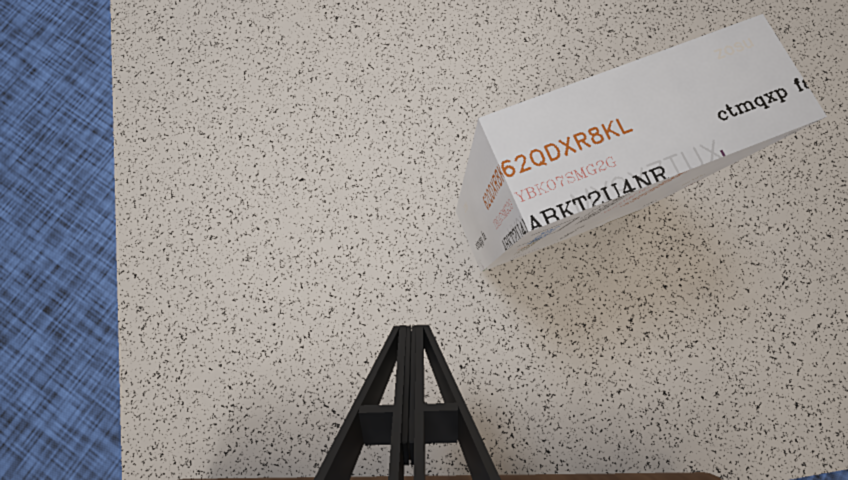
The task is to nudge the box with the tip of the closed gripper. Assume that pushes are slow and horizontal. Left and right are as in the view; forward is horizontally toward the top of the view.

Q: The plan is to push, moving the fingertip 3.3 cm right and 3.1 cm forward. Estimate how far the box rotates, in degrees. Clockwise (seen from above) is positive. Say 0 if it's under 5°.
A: 0

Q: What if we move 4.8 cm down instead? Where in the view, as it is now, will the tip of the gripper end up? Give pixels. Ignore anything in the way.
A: (417, 329)

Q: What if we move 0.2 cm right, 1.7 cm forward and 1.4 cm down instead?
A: (419, 280)

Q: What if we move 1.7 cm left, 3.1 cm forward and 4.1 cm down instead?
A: (373, 250)

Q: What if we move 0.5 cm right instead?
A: (429, 337)
